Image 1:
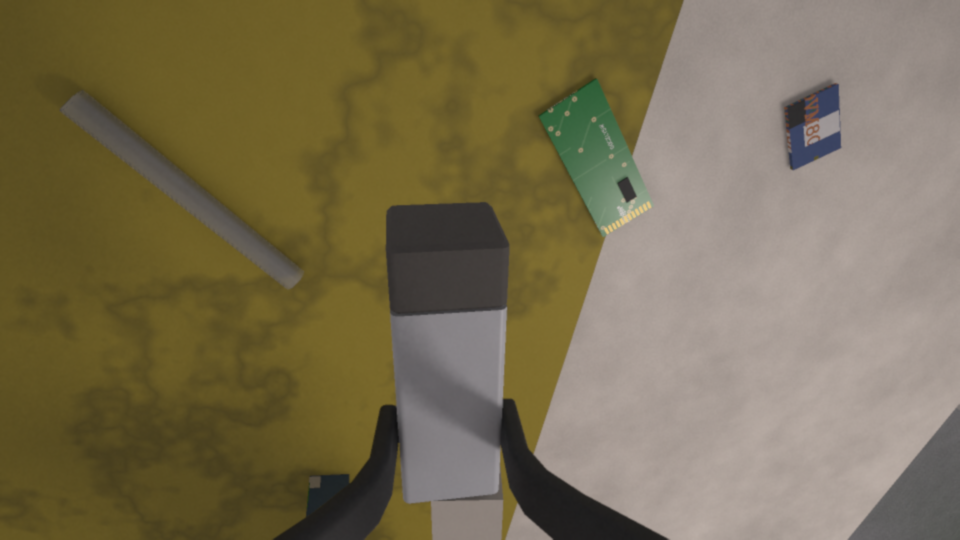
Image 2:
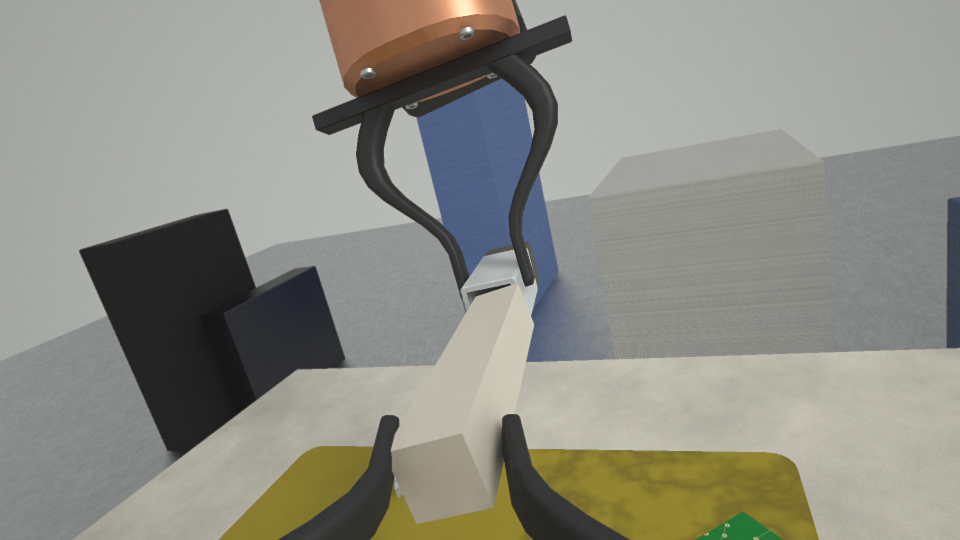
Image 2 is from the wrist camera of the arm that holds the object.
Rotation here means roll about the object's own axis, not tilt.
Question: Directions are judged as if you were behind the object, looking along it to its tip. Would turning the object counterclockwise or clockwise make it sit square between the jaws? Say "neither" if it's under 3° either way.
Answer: clockwise
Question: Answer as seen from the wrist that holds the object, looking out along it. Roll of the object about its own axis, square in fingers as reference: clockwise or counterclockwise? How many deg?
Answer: counterclockwise, 22°
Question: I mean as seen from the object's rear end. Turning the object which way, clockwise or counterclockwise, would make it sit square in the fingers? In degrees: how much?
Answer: clockwise, 22°
